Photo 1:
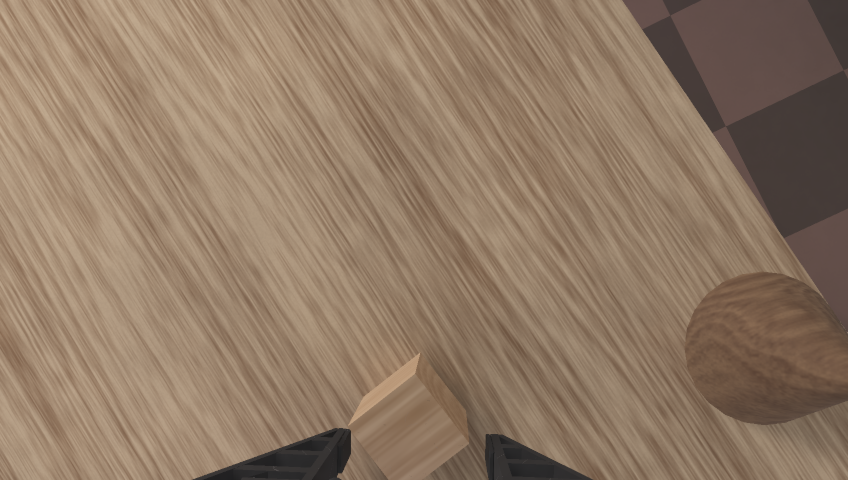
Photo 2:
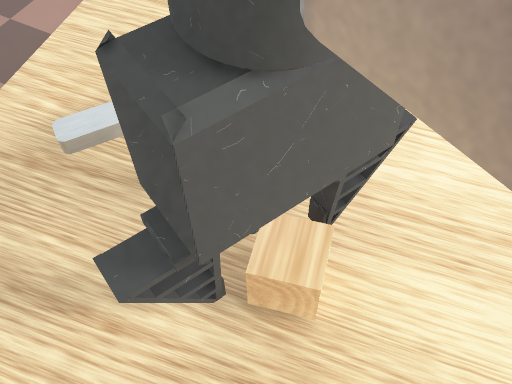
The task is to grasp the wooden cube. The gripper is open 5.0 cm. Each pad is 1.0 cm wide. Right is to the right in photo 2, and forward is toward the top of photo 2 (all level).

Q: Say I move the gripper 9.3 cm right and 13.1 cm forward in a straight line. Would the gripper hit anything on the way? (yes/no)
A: yes
